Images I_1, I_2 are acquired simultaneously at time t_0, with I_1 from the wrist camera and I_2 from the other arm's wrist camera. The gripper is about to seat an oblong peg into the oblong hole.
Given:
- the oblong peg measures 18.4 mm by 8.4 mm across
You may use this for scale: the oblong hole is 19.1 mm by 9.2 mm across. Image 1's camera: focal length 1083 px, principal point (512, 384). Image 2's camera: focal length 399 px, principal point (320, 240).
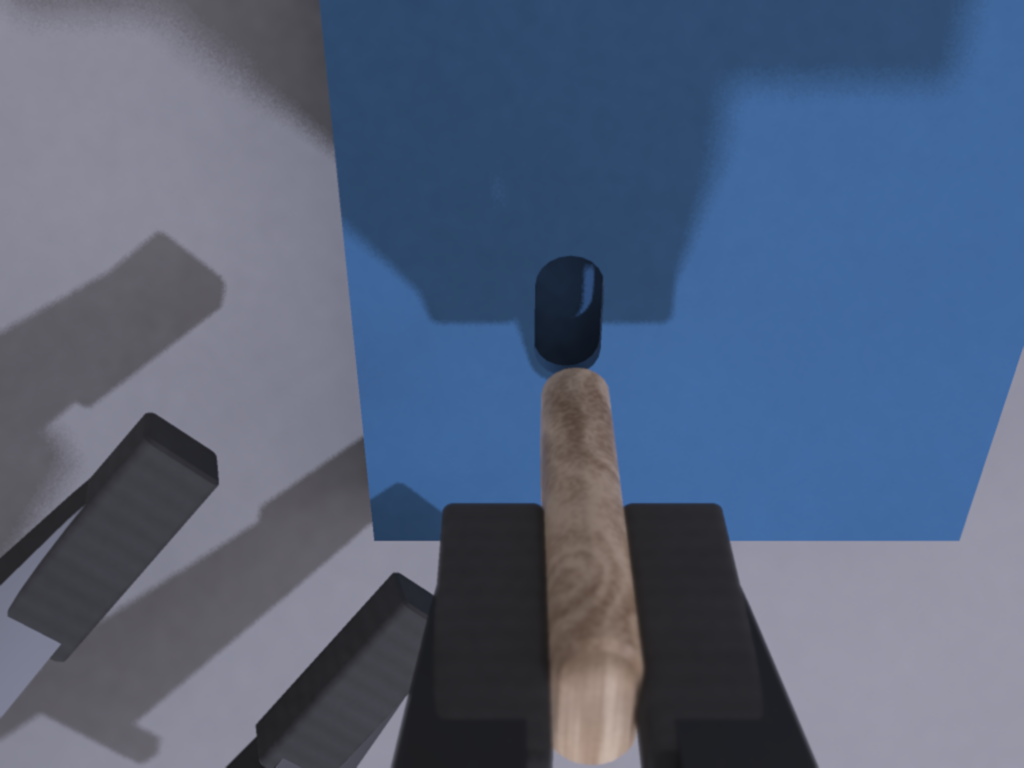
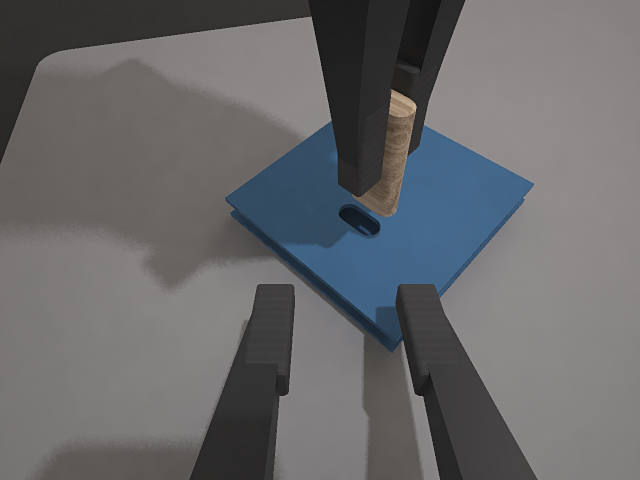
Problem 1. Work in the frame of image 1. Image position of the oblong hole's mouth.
(568, 317)
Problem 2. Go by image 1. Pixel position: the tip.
(573, 423)
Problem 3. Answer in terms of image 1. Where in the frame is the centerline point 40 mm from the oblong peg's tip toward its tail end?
(592, 676)
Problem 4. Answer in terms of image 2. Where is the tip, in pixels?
(373, 201)
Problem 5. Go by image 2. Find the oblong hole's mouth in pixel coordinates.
(359, 219)
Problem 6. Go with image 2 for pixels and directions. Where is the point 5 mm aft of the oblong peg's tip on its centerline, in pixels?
(374, 192)
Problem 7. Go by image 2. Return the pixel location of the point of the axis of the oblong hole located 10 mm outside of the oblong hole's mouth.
(360, 203)
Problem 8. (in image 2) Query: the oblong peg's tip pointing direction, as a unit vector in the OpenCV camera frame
[0.04, 0.56, 0.83]
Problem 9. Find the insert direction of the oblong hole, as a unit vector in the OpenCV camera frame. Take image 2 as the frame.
[0.04, 0.56, 0.83]
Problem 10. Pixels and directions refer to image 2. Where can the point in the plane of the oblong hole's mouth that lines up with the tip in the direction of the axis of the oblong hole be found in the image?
(370, 227)
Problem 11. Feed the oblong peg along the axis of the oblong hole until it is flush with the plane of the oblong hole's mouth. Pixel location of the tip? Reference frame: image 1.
(568, 354)
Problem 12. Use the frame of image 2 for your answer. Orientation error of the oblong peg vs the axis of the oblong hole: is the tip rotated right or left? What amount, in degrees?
0°
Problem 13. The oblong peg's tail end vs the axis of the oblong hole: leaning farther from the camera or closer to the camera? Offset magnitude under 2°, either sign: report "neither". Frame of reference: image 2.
neither
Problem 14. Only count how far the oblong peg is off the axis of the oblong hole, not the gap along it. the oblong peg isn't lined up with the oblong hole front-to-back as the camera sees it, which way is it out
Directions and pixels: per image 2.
forward, toward the camera
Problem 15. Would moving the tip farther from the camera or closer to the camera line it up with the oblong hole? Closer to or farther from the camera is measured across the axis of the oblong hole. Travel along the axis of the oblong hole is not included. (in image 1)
closer
